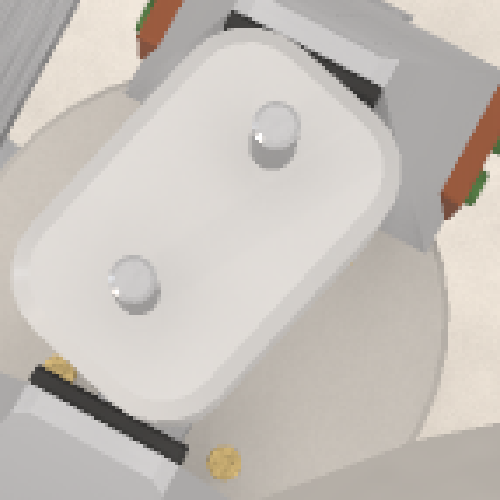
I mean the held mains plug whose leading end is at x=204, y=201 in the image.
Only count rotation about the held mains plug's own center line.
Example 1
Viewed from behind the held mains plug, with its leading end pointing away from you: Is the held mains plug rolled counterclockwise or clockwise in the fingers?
Counterclockwise
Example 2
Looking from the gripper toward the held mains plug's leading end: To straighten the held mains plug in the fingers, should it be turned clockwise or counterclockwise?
Clockwise
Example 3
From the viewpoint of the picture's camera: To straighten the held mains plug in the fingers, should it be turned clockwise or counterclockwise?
Counterclockwise
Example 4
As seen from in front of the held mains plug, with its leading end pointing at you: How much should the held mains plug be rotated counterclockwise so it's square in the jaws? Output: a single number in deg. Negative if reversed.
+14
